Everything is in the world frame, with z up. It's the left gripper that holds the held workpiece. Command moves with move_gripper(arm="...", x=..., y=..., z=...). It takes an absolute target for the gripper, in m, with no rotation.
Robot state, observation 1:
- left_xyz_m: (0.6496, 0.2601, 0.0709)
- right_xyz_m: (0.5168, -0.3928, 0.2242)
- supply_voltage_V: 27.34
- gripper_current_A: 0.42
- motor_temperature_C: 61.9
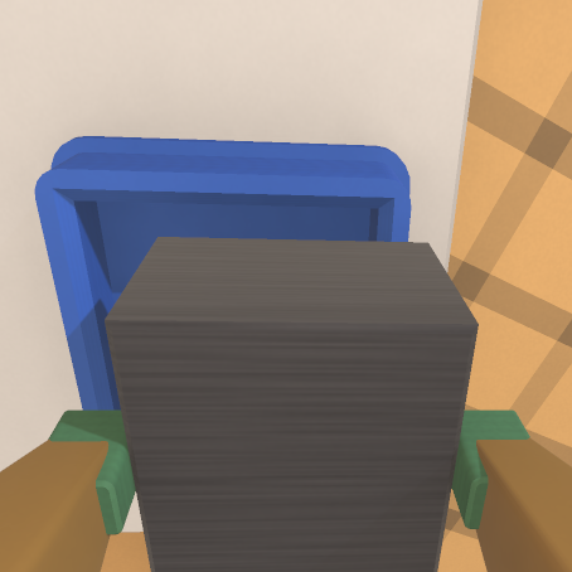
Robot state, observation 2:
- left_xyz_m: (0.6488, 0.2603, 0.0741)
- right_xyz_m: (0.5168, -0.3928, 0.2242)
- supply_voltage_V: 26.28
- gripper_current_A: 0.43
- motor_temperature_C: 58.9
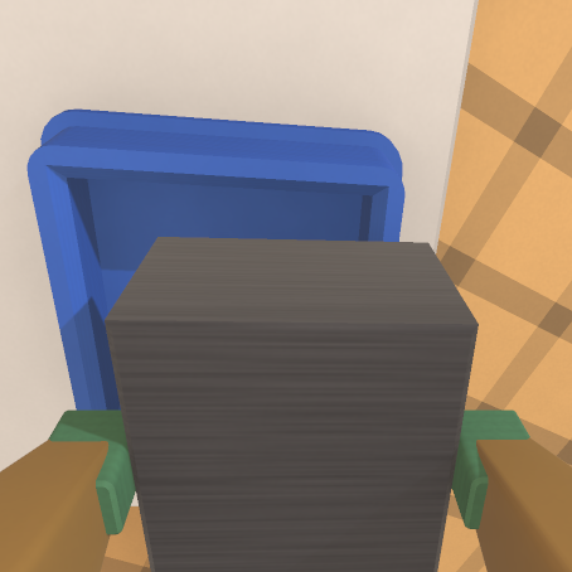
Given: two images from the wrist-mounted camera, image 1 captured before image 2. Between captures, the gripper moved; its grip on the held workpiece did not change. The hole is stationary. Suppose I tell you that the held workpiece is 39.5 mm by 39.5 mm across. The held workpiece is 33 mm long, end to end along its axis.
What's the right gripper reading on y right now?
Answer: -0.3928 m
